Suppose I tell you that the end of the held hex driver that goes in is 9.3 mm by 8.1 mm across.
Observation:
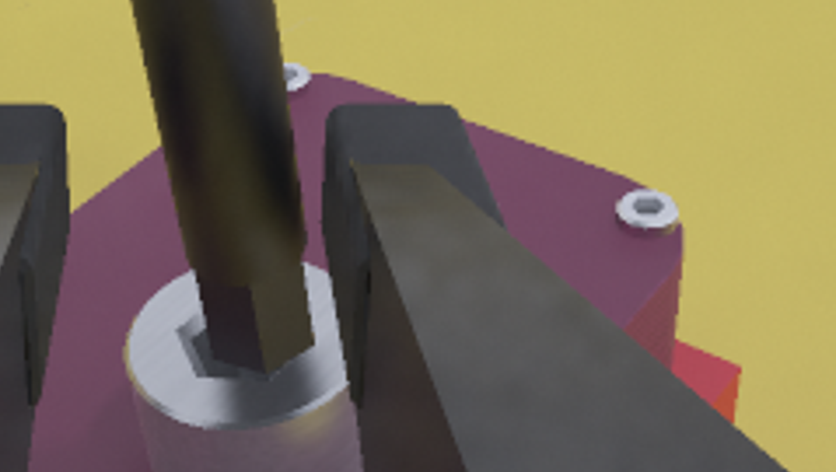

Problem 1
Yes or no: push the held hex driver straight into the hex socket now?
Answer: No. Roll the held hex driver 16° counterclockwise, as seen from its rear end. Move the held hex driver 1.4 mm left and 3.1 mm away from the camera. Then slide it straight in.
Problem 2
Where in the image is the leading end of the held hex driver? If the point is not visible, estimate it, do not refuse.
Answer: (262, 336)
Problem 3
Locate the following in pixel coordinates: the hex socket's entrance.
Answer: (245, 334)
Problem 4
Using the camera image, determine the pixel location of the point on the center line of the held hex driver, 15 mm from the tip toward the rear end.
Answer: (237, 192)
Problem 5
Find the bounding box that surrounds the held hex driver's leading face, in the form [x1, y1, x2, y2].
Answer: [218, 303, 307, 371]
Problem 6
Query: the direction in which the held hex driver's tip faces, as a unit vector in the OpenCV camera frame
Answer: [0.15, 0.76, 0.63]
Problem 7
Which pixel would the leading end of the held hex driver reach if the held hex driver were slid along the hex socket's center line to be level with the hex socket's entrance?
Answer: (265, 357)
